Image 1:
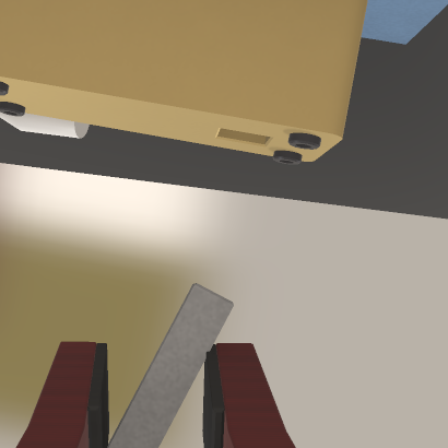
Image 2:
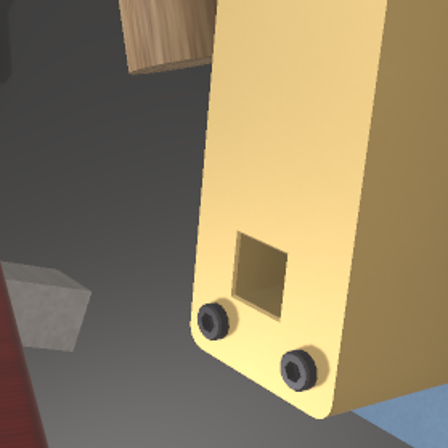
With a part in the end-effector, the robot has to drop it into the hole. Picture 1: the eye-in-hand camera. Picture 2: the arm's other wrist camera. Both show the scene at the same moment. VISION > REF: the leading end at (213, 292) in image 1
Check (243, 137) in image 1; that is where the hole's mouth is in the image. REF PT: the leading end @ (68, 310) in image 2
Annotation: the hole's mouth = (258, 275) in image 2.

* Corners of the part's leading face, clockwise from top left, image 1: (196, 283), (197, 283), (232, 301), (229, 300)
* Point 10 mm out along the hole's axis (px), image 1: (232, 192)
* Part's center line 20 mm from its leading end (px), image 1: (162, 389)
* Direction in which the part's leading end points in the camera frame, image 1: [0.47, -0.88, -0.02]
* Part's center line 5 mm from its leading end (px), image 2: (34, 305)
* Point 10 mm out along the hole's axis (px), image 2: (196, 288)
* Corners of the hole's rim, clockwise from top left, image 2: (238, 233), (285, 255), (278, 319), (232, 295)
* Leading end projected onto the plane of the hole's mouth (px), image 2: (250, 272)
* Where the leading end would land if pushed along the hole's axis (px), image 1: (242, 139)
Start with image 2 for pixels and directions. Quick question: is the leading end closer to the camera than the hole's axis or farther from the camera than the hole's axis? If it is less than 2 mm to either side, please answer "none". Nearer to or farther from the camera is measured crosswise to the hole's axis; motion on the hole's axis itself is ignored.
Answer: none
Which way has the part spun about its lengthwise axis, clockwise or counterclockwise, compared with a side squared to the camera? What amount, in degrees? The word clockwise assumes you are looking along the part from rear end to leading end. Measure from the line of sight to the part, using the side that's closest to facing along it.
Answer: 17° clockwise
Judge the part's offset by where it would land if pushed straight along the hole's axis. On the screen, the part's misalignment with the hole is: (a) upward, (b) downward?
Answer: (a) upward
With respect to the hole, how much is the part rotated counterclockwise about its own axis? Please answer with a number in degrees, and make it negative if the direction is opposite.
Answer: 0
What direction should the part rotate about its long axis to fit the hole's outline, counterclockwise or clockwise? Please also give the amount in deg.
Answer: 0°
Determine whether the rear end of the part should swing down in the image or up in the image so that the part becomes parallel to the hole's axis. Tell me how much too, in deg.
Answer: 15° down
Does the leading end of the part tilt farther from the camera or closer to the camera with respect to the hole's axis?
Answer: Farther
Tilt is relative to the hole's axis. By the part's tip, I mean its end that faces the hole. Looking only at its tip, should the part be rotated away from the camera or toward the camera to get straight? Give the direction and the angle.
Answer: Toward the camera, 7°
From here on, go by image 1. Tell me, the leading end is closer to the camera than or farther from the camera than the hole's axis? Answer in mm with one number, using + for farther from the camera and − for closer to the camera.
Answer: 1.5
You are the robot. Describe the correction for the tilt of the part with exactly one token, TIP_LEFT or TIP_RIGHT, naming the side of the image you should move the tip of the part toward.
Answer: TIP_LEFT
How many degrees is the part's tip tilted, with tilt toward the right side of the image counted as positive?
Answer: 17°
